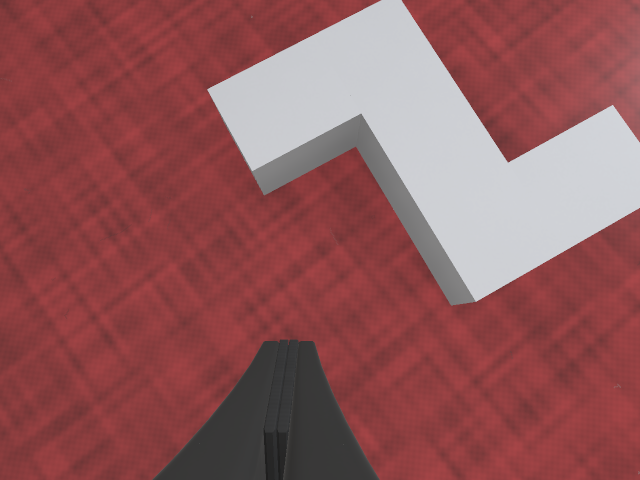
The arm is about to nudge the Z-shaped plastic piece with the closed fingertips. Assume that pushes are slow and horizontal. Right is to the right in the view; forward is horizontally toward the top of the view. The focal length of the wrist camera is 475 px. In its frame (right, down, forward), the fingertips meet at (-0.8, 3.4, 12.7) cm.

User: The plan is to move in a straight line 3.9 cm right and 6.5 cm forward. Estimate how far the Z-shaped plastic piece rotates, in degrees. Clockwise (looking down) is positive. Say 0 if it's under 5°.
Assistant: 0

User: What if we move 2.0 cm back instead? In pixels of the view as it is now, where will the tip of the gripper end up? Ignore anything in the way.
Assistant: (289, 447)

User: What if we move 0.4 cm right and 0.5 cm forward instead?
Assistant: (305, 346)

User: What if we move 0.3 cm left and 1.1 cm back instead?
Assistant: (279, 407)

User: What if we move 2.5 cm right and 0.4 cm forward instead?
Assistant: (381, 349)
